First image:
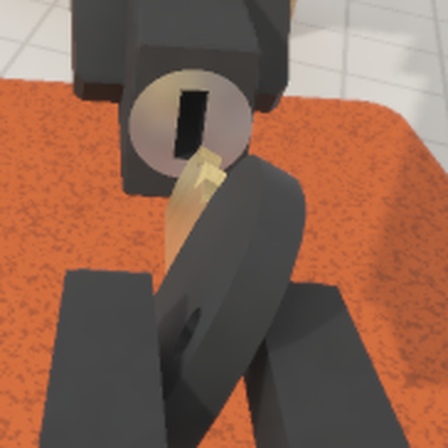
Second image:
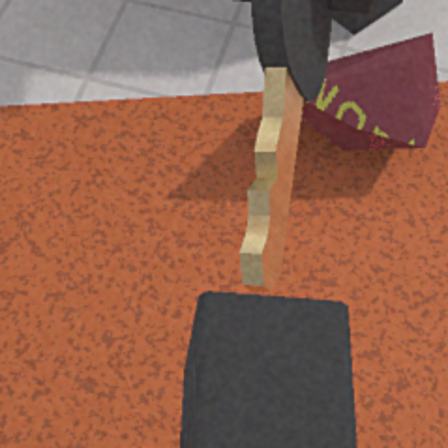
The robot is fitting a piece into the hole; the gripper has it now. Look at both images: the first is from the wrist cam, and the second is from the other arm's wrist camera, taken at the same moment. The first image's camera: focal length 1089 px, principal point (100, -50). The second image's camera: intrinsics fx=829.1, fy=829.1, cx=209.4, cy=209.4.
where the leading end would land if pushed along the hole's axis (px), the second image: (256, 346)
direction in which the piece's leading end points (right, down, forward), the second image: [-0.15, 0.94, -0.29]

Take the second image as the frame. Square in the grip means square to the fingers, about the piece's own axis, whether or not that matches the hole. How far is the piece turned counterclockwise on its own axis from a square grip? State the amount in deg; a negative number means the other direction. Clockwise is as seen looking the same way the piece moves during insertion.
-25
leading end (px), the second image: (256, 288)
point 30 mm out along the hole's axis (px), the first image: (218, 285)
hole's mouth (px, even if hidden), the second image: (259, 338)
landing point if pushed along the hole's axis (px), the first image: (188, 142)

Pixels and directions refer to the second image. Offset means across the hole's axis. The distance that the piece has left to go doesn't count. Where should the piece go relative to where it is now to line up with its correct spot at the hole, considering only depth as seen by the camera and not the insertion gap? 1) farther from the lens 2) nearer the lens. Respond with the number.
2

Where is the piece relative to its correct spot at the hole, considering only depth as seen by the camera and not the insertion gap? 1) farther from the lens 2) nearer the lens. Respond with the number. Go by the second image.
1
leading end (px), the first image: (193, 174)

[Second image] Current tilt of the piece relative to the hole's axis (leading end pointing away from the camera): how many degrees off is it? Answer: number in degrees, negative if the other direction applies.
+15

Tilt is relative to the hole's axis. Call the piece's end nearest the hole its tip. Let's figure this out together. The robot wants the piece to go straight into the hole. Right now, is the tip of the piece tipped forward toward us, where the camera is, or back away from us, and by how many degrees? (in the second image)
Back away from us, 15 degrees.
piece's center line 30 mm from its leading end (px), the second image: (288, 55)
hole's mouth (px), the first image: (190, 125)

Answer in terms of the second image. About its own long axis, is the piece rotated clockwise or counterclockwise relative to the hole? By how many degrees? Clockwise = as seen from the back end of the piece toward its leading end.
clockwise, 24°
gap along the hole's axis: 7.2 mm
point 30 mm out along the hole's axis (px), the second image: (260, 120)
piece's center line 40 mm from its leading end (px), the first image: (206, 317)

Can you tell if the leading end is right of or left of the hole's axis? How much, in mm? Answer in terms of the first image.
left, 0.6 mm

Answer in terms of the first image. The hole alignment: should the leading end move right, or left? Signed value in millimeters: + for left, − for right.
-0.6
